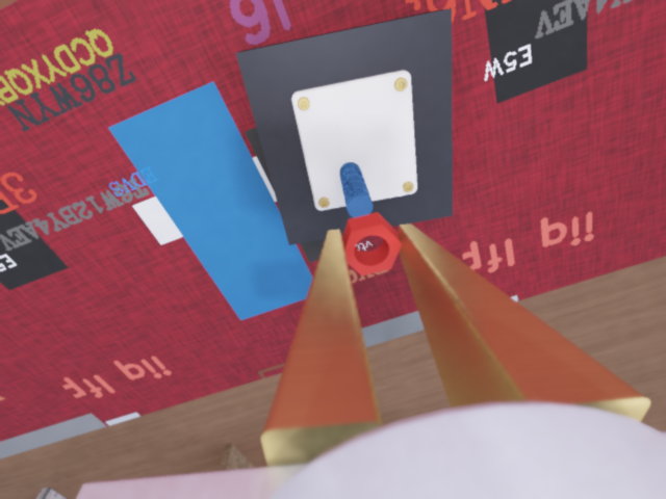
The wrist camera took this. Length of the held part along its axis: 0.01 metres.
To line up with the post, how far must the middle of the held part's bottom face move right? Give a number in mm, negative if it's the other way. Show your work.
Leading end at (367, 237), post at (360, 207)
Gap along the axis ≈ 25.2 mm
Pushed straight on, it lands at (359, 209)
Its miss has a component of 0.6 px left
Scale that way ≈ 2.28 px/mm
Offset = 0.6 / 2.28 = 0.3 mm
Answer: 0.3
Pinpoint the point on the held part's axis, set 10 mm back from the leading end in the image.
(371, 250)
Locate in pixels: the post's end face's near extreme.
(356, 196)
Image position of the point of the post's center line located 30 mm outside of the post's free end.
(369, 242)
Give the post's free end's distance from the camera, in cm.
16.3 cm
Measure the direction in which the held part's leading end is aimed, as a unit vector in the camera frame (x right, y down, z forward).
[-0.06, -0.50, 0.87]
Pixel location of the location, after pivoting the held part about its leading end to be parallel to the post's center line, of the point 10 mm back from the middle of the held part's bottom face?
(371, 251)
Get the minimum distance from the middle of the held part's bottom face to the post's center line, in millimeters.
0.8 mm
